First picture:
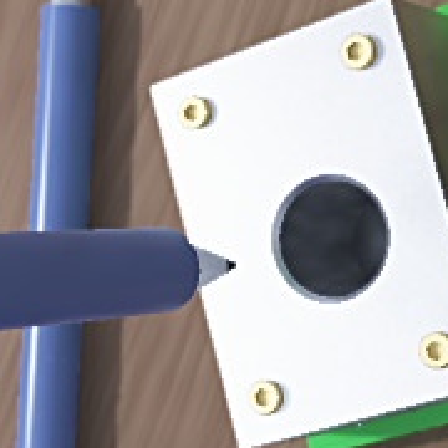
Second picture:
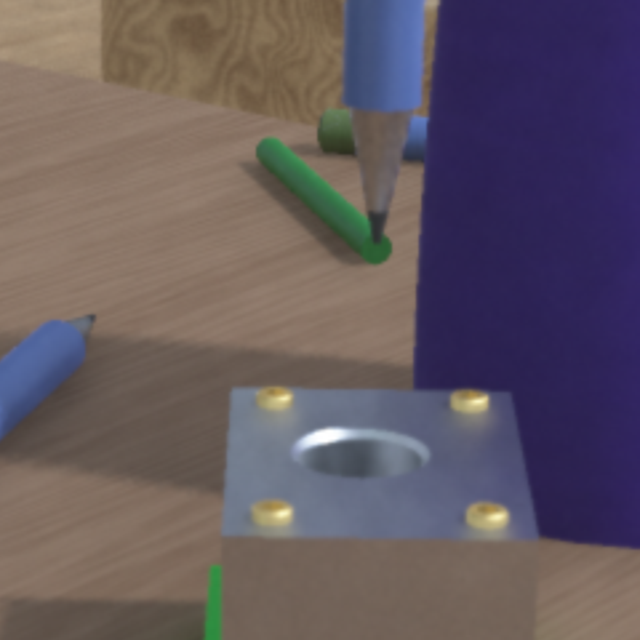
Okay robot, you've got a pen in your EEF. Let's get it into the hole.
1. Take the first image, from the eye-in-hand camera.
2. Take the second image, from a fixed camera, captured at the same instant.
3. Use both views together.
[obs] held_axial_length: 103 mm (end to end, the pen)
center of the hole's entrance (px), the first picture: (329, 238)
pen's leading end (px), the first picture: (234, 265)
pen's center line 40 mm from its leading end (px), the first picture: (41, 278)
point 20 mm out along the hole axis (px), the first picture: (257, 235)
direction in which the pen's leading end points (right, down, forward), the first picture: [0.53, -0.03, 0.85]
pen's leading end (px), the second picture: (376, 243)
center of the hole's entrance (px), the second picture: (360, 452)
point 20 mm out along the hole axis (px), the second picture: (364, 291)
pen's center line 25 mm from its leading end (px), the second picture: (383, 30)
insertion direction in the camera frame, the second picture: [-0.01, 0.94, 0.35]
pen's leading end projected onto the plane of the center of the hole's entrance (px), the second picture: (371, 443)
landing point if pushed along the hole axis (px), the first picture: (325, 266)
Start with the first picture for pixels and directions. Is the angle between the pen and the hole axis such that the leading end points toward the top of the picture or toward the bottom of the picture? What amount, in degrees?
up, 2°
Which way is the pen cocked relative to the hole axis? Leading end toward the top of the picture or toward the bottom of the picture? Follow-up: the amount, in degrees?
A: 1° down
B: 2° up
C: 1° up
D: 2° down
B
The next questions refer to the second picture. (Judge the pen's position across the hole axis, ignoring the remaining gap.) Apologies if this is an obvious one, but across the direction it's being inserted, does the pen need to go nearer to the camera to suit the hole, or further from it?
nearer
